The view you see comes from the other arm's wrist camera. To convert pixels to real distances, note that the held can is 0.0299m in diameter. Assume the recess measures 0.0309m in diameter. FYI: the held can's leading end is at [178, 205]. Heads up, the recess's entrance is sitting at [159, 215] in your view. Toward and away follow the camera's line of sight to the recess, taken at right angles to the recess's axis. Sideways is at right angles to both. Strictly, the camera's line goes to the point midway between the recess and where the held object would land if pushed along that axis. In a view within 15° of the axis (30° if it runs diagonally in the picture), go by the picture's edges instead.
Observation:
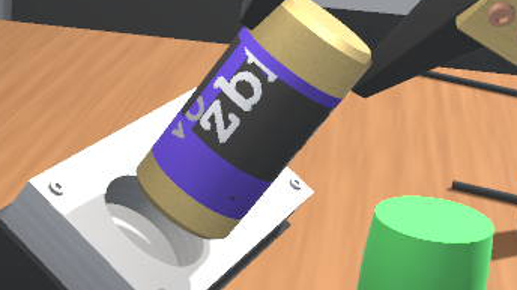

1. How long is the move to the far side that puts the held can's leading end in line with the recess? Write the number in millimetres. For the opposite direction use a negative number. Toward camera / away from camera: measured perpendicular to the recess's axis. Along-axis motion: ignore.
-3.1
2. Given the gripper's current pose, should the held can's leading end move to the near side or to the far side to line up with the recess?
Near side
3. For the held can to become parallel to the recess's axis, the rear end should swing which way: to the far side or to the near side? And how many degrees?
13 deg to the near side
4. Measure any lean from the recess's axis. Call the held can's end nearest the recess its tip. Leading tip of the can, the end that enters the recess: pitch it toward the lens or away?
Away
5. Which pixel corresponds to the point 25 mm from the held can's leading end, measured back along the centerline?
[236, 133]
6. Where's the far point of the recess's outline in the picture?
[180, 191]
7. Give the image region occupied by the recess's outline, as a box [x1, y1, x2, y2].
[109, 170, 207, 261]
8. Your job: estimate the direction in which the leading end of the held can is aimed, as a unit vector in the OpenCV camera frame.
[-0.54, 0.74, 0.41]
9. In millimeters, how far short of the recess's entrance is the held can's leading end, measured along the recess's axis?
4.1 mm
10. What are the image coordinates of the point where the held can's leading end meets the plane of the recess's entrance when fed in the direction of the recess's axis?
[169, 215]
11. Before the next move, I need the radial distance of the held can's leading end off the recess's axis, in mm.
3.8
